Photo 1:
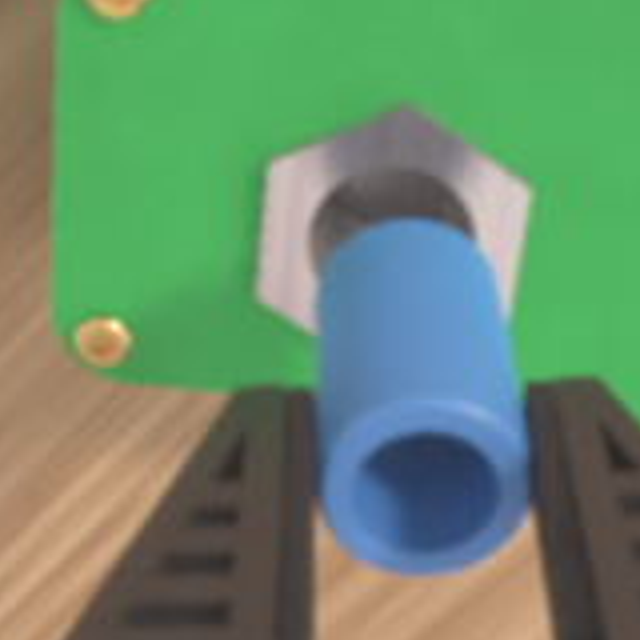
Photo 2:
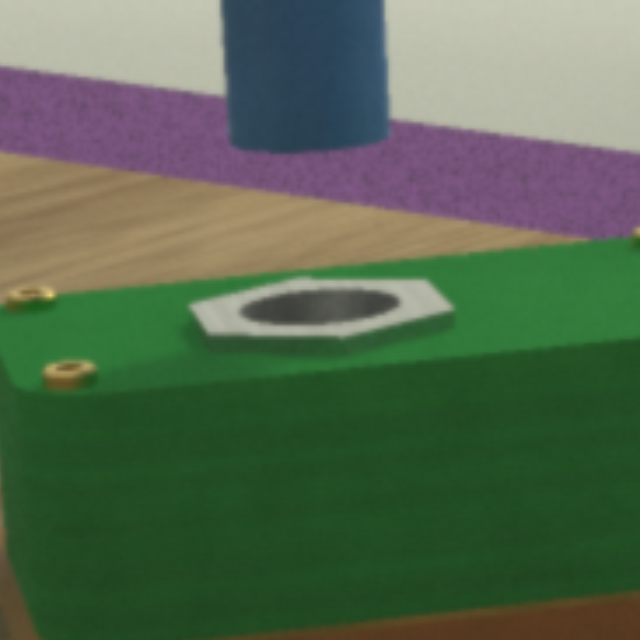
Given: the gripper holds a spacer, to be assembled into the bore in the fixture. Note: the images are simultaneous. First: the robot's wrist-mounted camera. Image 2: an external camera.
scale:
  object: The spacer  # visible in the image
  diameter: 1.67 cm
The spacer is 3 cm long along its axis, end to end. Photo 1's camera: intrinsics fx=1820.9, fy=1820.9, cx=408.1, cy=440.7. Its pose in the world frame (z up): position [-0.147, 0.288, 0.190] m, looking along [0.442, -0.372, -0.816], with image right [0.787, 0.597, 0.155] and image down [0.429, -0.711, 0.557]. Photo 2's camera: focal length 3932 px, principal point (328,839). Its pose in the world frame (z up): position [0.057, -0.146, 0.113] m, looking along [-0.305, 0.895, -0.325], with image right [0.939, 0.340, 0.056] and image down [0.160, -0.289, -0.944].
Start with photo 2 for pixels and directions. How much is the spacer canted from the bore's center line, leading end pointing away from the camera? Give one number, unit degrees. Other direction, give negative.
0
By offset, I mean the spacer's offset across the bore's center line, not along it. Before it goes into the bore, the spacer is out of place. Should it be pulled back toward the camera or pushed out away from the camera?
Pulled back
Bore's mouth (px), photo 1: (391,245)
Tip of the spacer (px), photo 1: (407,303)
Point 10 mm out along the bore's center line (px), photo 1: (394,294)
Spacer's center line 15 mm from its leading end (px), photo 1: (415,391)
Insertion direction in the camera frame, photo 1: [-0.03, -0.55, 0.83]
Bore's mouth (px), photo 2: (319,306)
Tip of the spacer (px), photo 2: (309,138)
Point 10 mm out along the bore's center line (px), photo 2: (313,211)
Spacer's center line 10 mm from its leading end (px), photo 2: (304,40)
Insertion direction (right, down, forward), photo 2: [0.06, 0.94, 0.35]
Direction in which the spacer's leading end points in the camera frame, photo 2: [0.05, 0.94, 0.34]
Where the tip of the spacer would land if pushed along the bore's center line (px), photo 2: (320,300)
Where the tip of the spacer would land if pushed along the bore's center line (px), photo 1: (401,218)
